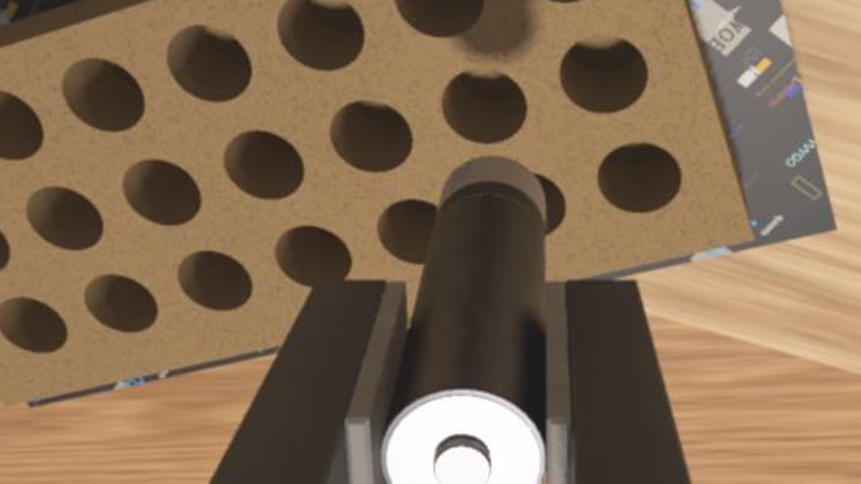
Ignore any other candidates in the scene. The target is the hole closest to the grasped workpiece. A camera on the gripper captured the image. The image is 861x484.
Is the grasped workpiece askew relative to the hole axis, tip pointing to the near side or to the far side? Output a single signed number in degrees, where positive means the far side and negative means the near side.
10
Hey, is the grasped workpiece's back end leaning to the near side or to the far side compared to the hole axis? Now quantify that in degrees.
near side, 10 deg
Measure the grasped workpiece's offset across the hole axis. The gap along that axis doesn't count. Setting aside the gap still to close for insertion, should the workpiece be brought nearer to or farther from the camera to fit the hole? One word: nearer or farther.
farther
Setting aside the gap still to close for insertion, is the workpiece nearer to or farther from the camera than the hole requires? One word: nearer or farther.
nearer
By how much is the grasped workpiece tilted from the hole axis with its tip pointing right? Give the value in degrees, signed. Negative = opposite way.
-2
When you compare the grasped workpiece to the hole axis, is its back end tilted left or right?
right
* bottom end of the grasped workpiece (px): (492, 203)
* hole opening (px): (484, 106)
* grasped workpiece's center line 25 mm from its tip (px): (484, 275)
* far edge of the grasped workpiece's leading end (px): (482, 249)
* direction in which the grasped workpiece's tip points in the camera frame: [0.00, -0.29, 0.96]
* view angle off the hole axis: 30 deg
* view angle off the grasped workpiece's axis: 25 deg
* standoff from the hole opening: 42.7 mm
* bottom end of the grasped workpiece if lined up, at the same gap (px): (454, 224)
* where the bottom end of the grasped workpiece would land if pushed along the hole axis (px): (516, 88)
